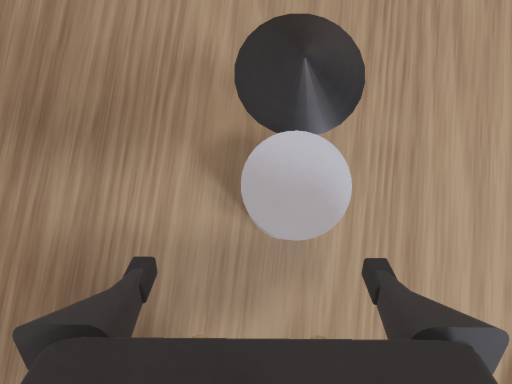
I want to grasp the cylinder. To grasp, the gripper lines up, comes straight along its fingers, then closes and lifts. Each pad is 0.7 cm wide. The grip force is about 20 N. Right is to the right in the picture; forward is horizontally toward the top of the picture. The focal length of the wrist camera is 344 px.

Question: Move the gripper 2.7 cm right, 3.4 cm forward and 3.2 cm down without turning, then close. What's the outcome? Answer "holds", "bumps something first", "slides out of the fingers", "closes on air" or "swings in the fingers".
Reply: holds
